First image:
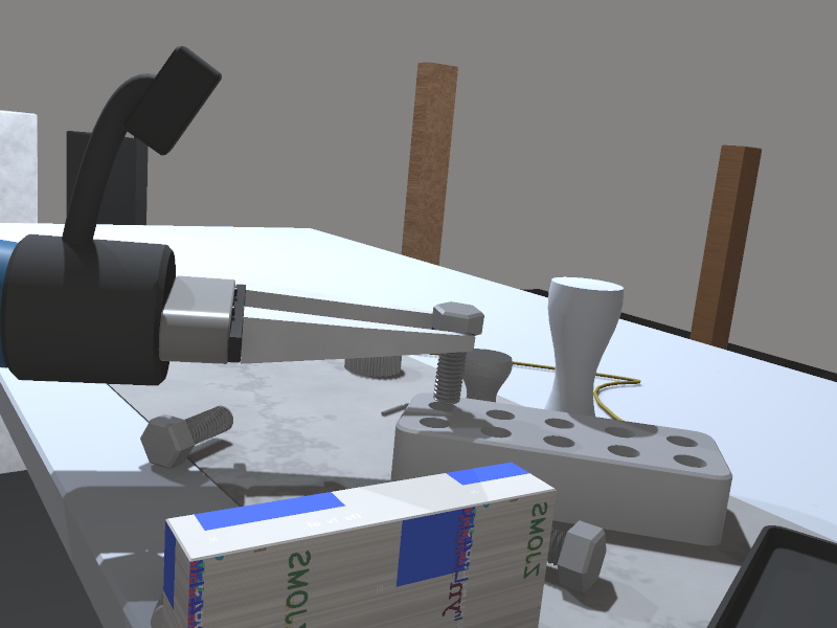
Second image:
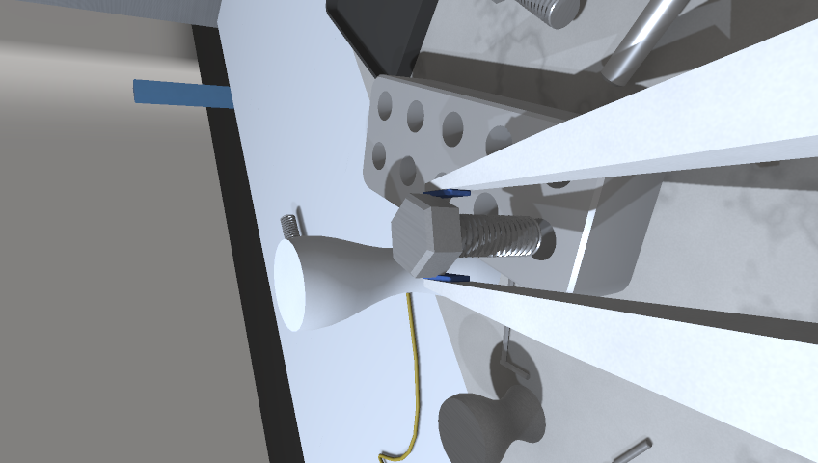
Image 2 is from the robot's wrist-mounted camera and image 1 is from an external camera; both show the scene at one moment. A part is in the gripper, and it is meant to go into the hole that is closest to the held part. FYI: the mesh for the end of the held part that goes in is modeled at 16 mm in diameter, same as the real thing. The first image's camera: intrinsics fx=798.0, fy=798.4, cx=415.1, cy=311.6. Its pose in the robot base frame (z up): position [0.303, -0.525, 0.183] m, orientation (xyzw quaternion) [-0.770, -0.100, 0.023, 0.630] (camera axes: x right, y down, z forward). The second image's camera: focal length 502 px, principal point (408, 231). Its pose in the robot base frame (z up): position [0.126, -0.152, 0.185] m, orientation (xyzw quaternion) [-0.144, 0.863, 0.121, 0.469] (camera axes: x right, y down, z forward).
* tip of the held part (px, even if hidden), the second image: (527, 236)

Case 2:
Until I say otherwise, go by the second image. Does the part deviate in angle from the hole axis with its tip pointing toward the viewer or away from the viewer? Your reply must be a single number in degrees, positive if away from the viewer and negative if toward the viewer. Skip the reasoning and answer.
0
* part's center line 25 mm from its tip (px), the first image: (452, 358)
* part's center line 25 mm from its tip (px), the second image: (477, 235)

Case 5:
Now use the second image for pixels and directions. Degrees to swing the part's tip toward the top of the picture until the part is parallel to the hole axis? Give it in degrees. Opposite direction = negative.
5

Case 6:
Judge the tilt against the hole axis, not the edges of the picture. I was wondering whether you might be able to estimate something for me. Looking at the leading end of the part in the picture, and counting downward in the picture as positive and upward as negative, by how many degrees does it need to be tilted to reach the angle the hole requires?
-5°
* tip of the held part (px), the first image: (446, 399)

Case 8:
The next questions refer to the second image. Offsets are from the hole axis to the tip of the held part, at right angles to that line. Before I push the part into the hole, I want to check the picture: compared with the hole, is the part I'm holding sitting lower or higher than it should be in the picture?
higher

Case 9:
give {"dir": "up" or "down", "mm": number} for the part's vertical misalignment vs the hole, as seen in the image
{"dir": "up", "mm": 1.7}
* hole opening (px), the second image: (539, 239)
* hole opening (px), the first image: (442, 406)
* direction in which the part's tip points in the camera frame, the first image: [-0.12, 0.95, 0.28]
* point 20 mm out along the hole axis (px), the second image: (501, 243)

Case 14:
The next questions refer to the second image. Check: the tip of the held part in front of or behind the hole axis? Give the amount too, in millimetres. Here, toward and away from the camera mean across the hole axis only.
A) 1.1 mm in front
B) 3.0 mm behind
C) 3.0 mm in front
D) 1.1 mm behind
D

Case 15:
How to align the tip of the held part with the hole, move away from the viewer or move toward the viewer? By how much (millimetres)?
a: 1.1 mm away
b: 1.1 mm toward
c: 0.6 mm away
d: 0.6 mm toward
b
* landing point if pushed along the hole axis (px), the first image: (445, 407)
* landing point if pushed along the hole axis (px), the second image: (536, 235)

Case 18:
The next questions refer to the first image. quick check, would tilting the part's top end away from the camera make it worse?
no

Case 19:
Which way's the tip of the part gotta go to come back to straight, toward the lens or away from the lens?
Toward
